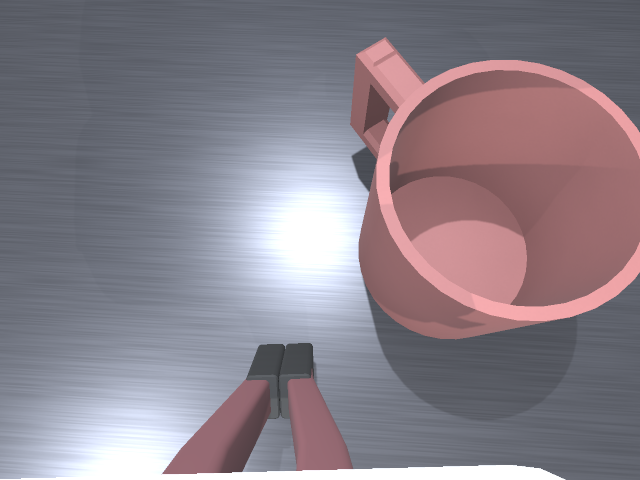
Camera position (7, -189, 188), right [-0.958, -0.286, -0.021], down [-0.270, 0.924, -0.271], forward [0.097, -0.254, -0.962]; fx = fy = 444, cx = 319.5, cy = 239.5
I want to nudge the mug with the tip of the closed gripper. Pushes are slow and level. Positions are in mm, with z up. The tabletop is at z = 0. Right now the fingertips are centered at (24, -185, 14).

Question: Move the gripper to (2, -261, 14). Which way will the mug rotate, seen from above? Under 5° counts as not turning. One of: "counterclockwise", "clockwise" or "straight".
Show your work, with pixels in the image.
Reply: The push goes from (286, 362) to (390, 197).
In the image, it goes mostly up.
The center of mass is at (456, 216). Projected to the push's height, it's at (443, 231).
The push's line passes left of the center of mass.
Pushing up, left of the center of mass, turns it clockwise.
Answer: clockwise
